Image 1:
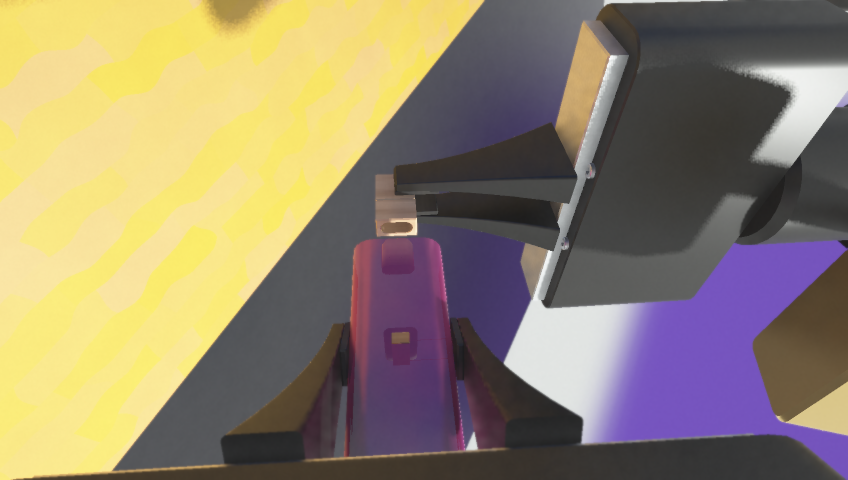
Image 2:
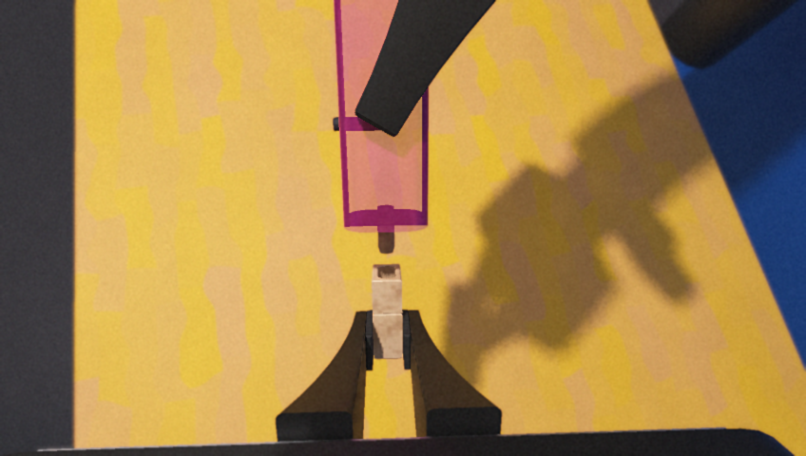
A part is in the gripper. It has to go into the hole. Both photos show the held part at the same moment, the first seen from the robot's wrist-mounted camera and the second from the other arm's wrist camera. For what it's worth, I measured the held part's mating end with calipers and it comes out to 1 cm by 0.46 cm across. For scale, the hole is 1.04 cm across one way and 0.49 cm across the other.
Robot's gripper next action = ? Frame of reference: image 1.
It's lined up and straight, so push it straight in.
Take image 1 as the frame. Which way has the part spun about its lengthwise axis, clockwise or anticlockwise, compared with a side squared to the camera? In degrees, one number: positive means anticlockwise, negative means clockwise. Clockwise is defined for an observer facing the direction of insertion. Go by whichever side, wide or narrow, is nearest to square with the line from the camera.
0.1
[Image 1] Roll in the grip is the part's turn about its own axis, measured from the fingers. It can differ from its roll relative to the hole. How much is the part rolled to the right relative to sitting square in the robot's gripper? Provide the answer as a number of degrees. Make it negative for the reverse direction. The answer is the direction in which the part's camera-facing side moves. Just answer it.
0.0
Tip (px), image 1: [397, 242]
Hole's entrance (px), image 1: [396, 228]
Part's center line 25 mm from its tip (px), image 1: [399, 306]
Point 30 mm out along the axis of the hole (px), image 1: [399, 301]
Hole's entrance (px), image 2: [386, 271]
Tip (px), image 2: [386, 249]
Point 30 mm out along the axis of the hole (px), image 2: [384, 163]
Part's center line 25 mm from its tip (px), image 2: [384, 158]
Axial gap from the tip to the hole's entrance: 6.5 mm
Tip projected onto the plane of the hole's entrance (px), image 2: [386, 271]
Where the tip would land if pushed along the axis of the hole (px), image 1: [396, 227]
